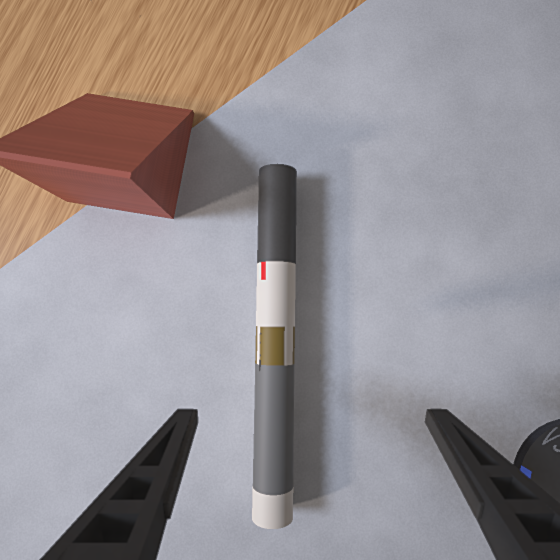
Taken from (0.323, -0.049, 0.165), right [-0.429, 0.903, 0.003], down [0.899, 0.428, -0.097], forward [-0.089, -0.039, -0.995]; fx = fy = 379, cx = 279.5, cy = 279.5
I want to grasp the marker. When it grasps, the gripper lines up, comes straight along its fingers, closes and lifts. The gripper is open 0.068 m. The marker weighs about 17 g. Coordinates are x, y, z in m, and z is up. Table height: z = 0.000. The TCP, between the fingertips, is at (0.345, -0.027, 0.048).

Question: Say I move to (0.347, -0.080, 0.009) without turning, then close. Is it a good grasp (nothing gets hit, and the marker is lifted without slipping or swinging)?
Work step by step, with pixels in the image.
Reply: Open fingertips: (99, 337) and (267, 337)
Their height above the table: 0.009 m
Way in: a finger hits the marker at (274, 352).
Answer: No

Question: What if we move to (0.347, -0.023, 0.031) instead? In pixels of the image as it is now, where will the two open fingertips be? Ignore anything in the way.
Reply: (218, 413) and (417, 413)

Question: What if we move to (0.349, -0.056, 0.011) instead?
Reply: (148, 367) and (319, 367)

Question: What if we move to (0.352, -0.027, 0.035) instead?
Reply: (198, 425) and (404, 425)
